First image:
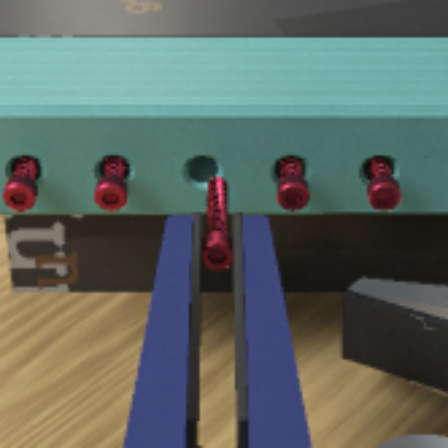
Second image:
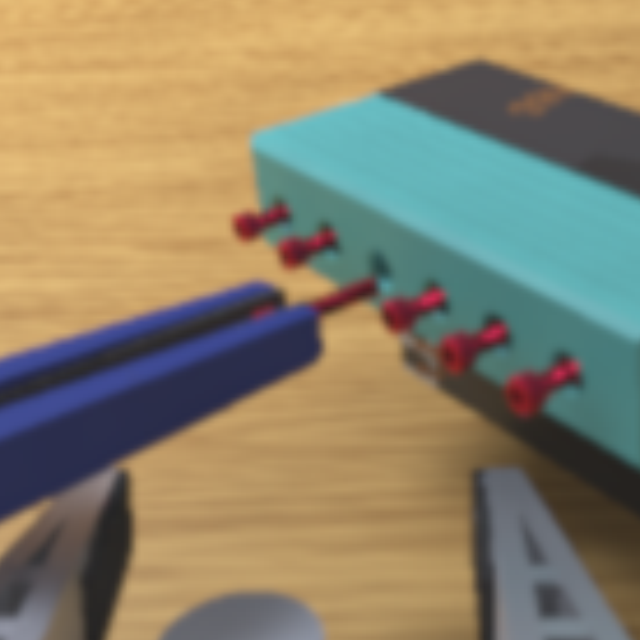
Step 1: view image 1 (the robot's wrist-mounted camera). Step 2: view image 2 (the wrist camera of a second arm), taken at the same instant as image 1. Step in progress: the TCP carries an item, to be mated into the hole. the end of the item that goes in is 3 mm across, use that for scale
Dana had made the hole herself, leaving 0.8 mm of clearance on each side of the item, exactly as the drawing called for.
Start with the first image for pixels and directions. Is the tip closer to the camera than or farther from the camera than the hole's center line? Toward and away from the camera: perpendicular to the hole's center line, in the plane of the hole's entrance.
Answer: farther
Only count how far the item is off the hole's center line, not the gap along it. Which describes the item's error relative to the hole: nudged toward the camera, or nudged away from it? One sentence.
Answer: It's nudged away from the camera.
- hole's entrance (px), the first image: (202, 171)
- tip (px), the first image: (217, 185)
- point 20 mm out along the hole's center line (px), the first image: (201, 249)
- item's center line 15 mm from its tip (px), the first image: (217, 243)
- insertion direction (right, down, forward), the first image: [0.00, -0.56, 0.83]
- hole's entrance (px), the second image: (379, 268)
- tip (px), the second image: (375, 285)
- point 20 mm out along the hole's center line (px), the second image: (250, 319)
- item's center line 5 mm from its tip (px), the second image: (343, 298)
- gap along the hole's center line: 2.3 mm
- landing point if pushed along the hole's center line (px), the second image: (389, 280)
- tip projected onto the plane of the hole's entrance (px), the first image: (217, 177)
